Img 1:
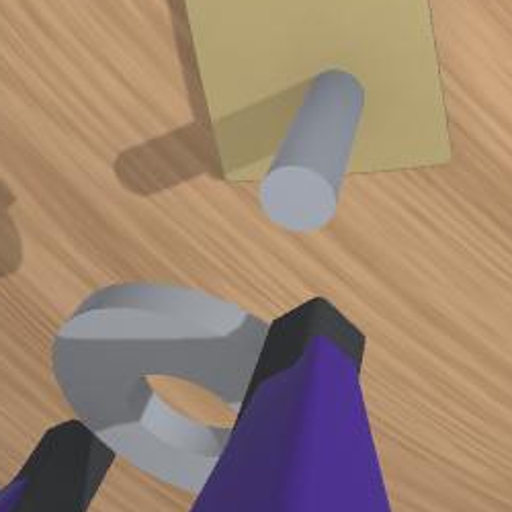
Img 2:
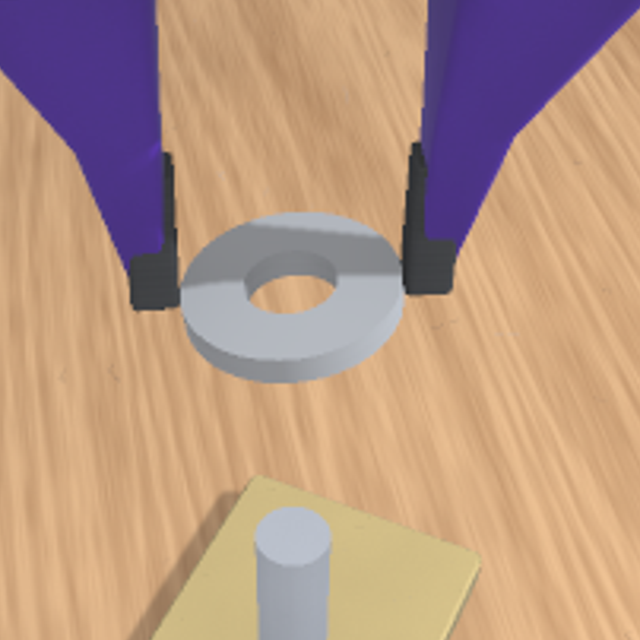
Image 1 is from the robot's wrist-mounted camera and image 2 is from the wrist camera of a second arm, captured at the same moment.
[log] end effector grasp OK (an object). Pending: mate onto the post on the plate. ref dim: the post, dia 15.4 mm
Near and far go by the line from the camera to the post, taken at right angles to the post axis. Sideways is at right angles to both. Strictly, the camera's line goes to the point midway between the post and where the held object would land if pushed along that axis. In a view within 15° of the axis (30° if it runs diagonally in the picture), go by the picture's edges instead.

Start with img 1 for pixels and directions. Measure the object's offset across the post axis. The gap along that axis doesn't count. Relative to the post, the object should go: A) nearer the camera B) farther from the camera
B
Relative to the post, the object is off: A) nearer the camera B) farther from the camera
A
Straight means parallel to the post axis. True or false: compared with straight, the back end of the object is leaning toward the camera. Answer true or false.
false
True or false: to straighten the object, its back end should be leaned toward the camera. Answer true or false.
true
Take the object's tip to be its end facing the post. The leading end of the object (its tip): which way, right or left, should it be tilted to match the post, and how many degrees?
Left, 3°
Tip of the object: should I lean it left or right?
Left.
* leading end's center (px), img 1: (201, 389)
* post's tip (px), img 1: (297, 199)
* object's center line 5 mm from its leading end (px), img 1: (187, 415)
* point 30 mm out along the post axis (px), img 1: (264, 285)
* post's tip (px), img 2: (293, 535)
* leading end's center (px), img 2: (293, 305)
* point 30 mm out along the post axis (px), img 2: (294, 434)
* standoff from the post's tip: 59.1 mm
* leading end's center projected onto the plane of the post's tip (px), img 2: (291, 523)
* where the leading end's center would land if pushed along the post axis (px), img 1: (285, 188)
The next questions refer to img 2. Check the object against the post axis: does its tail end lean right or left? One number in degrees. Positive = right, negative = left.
-6
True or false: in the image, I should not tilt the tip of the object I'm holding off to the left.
False
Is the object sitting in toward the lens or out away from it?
out
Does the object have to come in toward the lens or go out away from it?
in
